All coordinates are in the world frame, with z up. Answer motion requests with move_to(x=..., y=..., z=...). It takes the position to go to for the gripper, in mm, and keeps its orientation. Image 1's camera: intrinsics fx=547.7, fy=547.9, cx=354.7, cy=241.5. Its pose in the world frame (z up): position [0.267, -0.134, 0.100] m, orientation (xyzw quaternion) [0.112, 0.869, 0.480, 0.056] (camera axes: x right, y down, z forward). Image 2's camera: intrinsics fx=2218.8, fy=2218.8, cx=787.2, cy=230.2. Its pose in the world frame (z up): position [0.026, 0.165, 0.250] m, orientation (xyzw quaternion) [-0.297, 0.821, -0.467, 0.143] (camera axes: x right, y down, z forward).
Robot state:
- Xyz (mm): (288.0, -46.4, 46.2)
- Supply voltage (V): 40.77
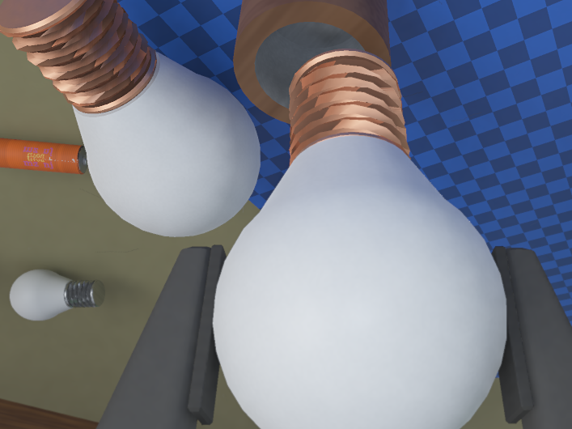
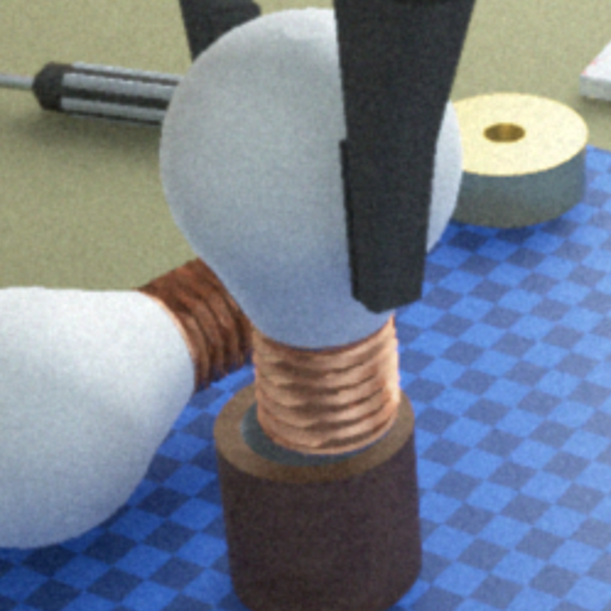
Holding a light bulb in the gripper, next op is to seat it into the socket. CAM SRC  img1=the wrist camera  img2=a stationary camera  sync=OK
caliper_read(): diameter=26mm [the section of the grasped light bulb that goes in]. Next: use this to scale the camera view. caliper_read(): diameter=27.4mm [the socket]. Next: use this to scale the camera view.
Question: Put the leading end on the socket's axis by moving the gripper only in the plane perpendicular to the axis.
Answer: move_to(x=295.2, y=-48.7, z=46.2)
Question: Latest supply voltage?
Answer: 40.77 V
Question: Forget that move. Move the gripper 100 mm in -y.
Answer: move_to(x=288.0, y=-146.4, z=46.2)
